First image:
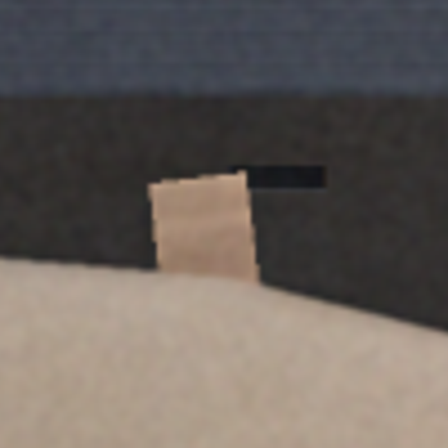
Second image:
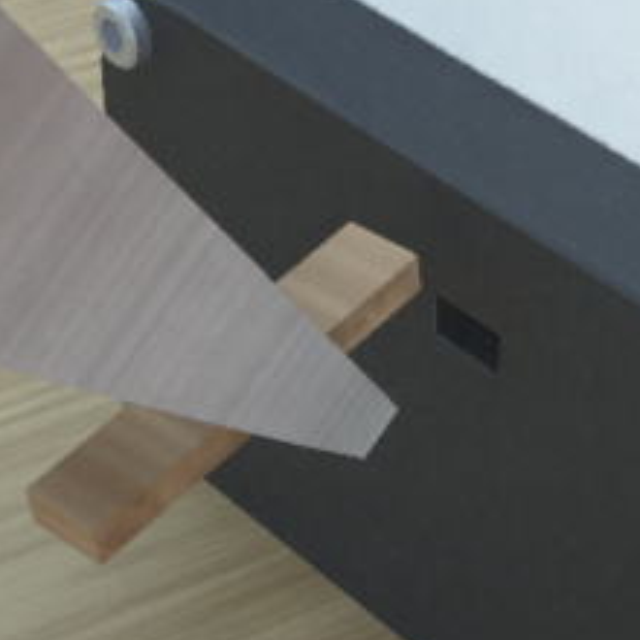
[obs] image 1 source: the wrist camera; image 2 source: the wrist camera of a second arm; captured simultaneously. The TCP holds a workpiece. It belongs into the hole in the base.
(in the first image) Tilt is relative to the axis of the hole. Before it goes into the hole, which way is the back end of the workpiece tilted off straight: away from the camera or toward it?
The back end is tilted 8° away from the camera.

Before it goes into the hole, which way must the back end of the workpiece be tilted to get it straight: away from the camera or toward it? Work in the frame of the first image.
The back end must be tilted 8° toward the camera.

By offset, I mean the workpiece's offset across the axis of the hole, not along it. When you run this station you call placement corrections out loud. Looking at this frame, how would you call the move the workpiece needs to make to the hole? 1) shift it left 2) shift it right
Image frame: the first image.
2

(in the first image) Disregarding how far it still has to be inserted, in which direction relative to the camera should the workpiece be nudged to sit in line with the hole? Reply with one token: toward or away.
away

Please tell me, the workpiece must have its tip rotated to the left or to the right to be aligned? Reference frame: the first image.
To the right.
